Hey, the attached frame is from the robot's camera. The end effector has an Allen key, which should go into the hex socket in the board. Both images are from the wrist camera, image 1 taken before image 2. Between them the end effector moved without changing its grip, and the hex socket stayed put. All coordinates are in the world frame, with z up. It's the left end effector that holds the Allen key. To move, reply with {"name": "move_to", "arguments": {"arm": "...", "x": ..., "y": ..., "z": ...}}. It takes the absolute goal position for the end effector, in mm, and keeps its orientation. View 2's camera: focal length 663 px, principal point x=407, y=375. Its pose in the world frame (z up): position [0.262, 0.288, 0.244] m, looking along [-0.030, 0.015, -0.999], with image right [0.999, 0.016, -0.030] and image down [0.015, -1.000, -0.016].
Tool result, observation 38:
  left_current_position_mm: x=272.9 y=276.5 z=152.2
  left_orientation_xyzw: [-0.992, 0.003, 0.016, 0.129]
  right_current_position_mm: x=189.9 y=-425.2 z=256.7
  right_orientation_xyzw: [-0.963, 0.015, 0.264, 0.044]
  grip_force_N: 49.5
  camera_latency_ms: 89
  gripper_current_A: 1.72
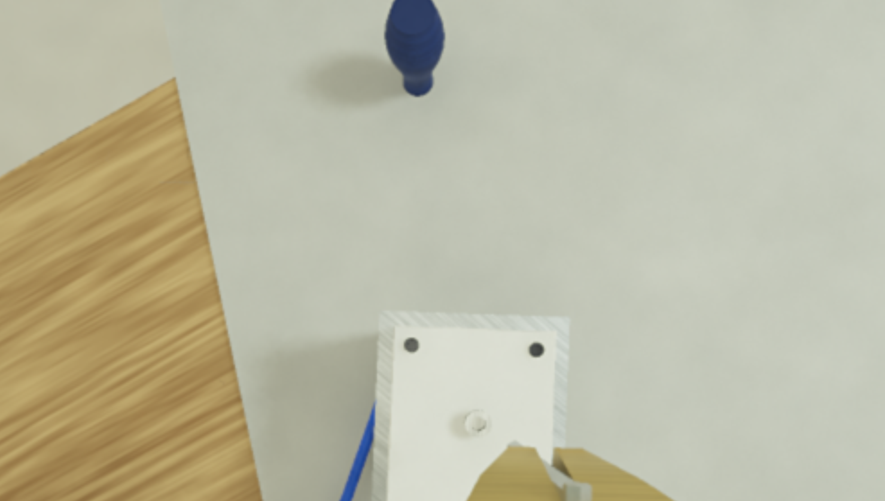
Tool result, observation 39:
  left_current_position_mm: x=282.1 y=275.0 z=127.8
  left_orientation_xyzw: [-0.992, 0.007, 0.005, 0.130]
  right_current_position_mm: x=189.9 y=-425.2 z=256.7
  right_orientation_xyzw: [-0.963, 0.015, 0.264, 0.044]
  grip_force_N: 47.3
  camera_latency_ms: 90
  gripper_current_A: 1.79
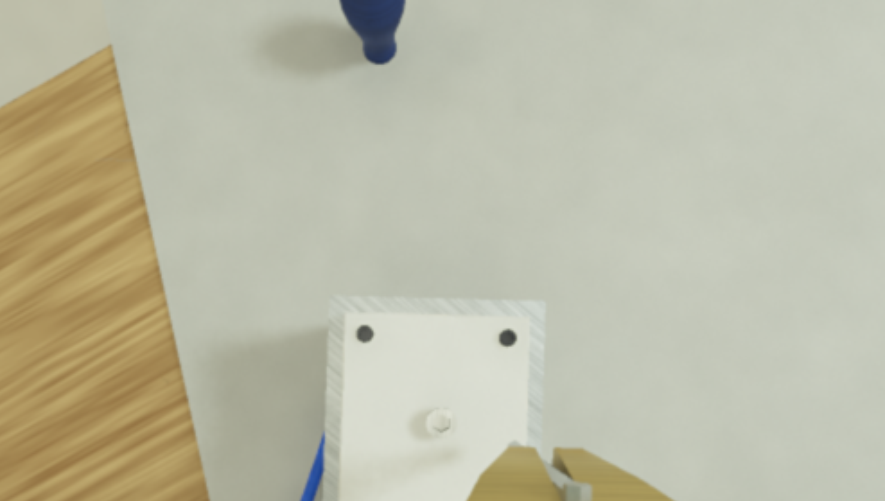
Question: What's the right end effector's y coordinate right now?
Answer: -425.2 mm
